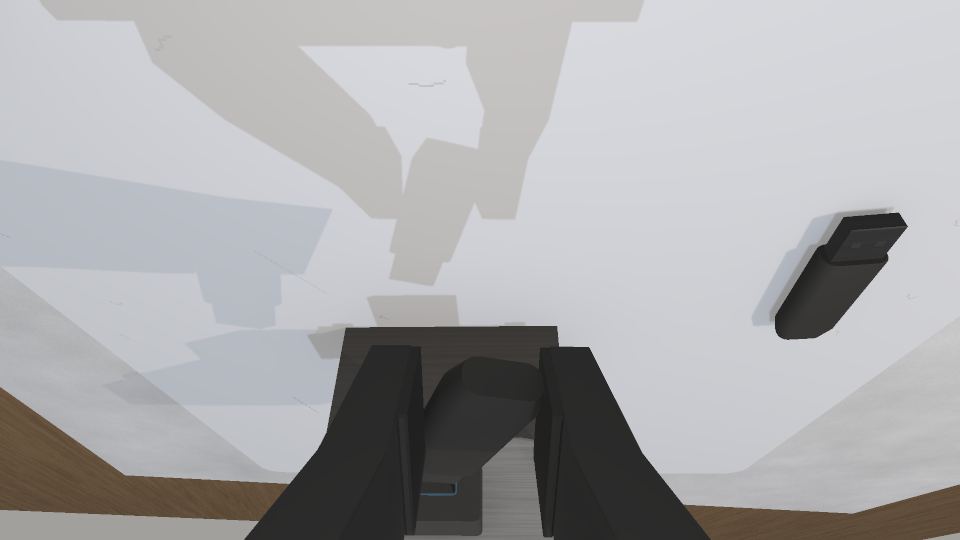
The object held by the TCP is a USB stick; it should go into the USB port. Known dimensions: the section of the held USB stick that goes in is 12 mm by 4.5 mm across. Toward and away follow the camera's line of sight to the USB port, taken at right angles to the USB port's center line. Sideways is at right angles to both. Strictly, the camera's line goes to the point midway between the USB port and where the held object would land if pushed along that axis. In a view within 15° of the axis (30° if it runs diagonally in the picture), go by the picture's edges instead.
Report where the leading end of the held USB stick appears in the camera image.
(429, 471)
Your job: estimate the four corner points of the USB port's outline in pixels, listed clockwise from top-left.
(403, 471), (455, 471), (455, 493), (401, 493)
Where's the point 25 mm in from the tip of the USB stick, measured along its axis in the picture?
(458, 435)
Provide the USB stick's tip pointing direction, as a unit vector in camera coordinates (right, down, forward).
[-0.28, 0.57, 0.77]
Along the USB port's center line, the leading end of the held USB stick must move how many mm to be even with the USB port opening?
6.8 mm
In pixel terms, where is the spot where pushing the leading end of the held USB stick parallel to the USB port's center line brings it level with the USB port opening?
(432, 479)
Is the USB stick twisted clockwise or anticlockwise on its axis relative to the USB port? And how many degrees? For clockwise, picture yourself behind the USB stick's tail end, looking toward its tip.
0.0°
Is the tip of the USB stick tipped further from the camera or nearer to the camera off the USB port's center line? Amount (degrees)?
8.2° further
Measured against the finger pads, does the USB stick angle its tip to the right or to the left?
left
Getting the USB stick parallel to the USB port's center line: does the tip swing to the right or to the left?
right
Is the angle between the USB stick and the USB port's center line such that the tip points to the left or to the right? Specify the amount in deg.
16.1° left
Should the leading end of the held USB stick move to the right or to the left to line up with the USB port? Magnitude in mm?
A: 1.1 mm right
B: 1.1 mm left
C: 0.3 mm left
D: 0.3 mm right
B
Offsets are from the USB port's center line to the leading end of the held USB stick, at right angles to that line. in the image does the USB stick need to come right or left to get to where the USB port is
left
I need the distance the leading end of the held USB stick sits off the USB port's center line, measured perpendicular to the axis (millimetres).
1.1
